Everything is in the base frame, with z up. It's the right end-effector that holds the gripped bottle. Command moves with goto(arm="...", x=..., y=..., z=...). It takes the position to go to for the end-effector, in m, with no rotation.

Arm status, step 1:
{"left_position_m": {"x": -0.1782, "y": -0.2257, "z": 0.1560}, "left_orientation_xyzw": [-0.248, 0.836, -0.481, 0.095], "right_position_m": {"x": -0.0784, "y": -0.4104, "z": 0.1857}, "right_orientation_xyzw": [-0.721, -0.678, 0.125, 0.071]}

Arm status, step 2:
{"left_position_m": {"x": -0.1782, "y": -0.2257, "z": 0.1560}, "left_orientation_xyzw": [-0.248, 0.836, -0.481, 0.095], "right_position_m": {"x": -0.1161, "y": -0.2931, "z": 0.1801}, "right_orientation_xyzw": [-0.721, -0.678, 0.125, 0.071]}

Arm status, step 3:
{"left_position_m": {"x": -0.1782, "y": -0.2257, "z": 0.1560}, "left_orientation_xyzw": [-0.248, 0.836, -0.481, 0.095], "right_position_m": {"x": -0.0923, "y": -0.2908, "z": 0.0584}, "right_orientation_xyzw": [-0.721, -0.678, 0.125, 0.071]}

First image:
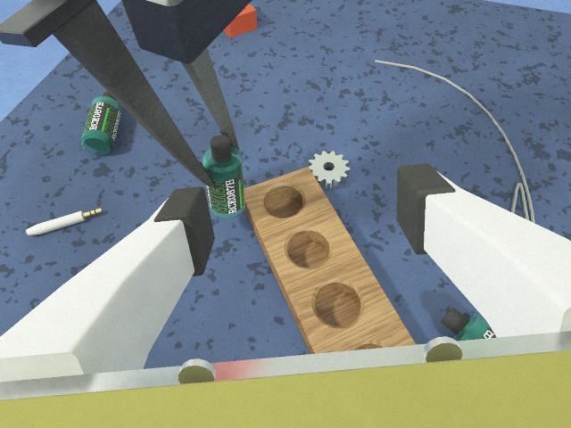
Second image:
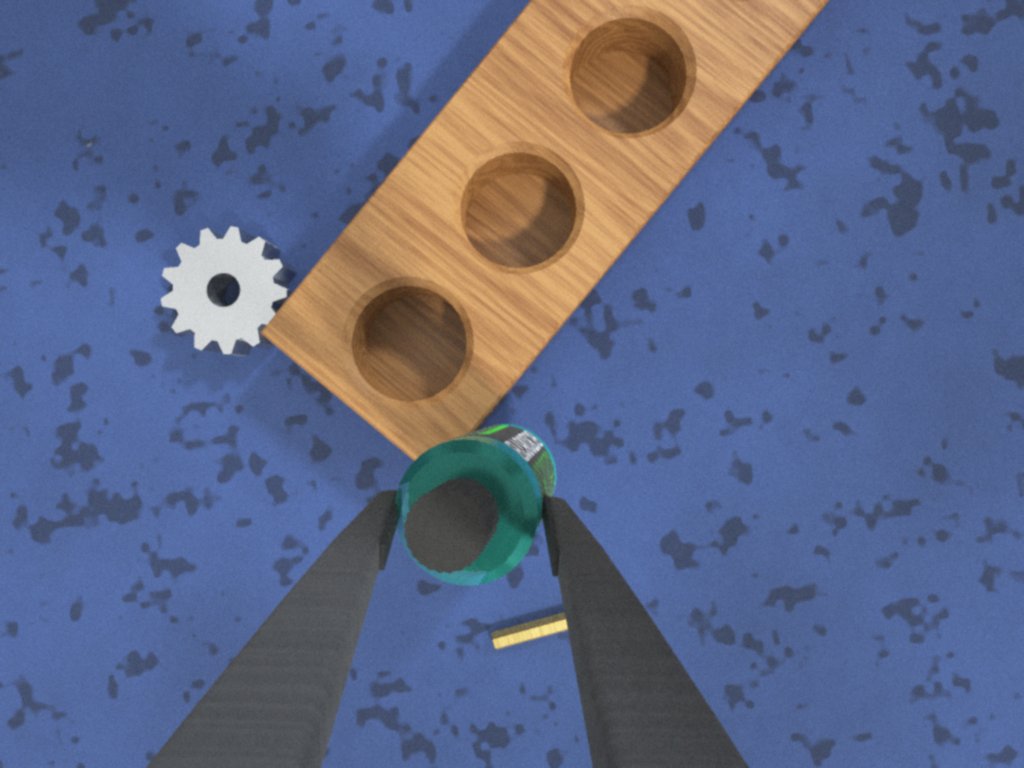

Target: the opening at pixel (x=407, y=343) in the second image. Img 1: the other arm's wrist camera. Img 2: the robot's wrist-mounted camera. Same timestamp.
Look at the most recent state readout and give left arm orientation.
[-0.248, 0.836, -0.481, 0.095]
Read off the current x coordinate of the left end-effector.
-0.1782 m
